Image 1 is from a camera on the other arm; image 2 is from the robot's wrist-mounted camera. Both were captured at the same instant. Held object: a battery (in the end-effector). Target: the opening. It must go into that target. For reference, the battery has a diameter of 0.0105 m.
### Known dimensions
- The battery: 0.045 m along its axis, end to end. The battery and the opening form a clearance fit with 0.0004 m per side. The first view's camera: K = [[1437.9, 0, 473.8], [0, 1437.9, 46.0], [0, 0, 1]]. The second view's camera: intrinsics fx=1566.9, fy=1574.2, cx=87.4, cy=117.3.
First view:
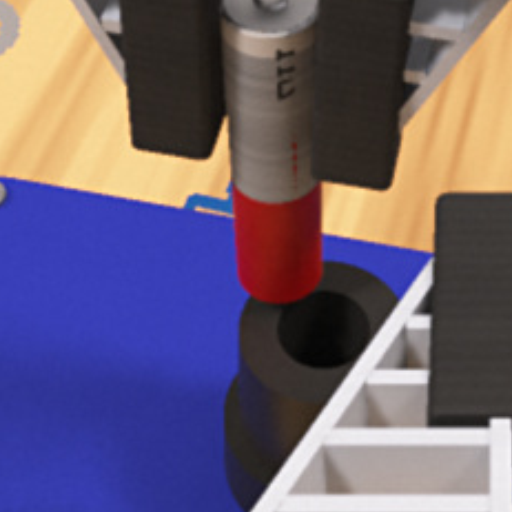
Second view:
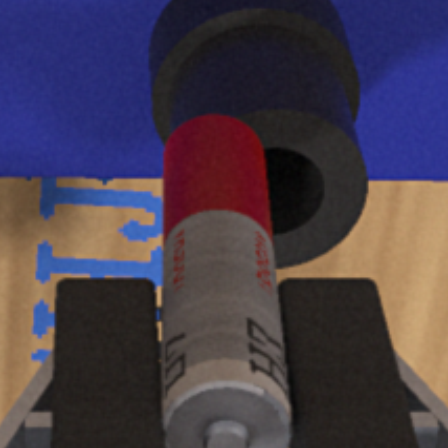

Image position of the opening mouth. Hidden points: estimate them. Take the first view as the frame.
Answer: (323, 329)
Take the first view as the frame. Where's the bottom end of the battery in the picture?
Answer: (280, 270)
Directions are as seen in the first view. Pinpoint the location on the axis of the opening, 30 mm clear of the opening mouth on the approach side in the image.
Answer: (333, 170)
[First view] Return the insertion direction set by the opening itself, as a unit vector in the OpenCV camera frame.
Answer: [-0.11, 0.70, 0.70]
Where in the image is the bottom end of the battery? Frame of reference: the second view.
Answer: (213, 157)
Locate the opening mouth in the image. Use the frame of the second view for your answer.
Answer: (272, 192)
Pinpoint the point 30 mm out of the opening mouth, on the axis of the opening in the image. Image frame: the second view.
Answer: (305, 375)
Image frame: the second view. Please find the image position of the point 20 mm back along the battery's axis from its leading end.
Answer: (218, 265)
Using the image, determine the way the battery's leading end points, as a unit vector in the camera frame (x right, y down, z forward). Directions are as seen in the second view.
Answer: [0.05, -0.48, 0.88]
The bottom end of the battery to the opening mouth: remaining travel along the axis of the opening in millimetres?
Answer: 2 mm
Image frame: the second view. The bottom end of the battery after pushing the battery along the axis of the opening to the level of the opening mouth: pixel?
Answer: (211, 146)
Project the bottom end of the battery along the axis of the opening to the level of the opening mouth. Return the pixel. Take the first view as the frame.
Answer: (280, 281)
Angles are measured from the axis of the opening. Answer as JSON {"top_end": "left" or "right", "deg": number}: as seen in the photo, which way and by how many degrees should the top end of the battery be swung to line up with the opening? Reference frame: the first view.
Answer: {"top_end": "right", "deg": 2}
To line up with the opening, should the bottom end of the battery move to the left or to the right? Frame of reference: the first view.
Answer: right
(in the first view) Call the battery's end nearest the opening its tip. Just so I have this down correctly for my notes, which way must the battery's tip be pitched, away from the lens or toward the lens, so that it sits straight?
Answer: Away
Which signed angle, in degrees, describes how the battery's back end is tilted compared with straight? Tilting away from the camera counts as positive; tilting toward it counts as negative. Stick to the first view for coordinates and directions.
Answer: +3°
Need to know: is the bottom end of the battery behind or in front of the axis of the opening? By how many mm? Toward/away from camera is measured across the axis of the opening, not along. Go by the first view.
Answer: 7 mm behind
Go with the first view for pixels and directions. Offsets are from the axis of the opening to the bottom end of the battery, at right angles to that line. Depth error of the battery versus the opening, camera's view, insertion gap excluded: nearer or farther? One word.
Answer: farther
